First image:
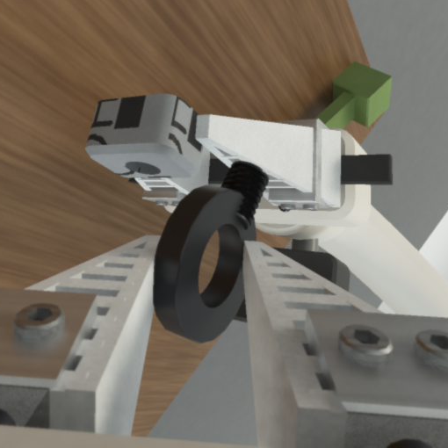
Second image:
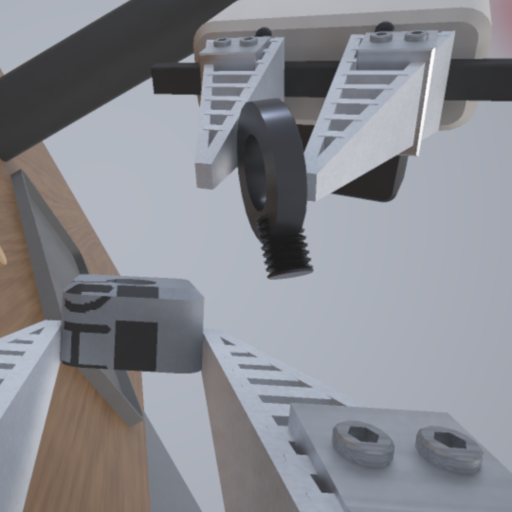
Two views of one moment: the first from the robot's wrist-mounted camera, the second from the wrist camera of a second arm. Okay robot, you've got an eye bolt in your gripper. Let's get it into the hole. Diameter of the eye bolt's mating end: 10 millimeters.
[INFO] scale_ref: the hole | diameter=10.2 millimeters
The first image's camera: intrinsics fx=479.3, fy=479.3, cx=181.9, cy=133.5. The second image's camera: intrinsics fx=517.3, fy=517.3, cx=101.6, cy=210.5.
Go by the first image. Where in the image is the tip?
(250, 172)

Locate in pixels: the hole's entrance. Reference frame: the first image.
(143, 168)

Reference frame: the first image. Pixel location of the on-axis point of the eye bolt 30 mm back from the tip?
(197, 288)

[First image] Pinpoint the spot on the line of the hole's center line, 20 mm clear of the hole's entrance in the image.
(127, 239)

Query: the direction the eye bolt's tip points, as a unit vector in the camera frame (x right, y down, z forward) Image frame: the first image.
[0.43, -0.77, 0.48]

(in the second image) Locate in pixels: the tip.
(290, 275)

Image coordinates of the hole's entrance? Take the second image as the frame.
(132, 281)

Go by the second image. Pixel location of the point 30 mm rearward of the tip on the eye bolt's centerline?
(262, 146)

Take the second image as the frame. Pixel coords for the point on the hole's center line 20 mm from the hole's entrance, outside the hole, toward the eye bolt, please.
(136, 187)

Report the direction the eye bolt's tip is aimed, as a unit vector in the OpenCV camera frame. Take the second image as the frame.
[0.11, 0.95, -0.28]

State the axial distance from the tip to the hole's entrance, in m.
0.003 m

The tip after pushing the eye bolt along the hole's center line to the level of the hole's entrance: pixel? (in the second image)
(290, 287)

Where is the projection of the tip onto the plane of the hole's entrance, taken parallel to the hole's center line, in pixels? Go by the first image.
(251, 162)

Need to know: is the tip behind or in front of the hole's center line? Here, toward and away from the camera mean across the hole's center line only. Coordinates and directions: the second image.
Behind

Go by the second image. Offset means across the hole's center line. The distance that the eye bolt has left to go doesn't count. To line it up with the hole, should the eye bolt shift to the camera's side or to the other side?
the camera's side

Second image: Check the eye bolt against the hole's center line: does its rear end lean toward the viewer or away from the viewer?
Away

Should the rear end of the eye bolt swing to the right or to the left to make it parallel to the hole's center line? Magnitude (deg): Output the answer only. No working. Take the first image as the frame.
Right, 16°

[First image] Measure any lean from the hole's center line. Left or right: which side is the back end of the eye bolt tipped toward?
Left
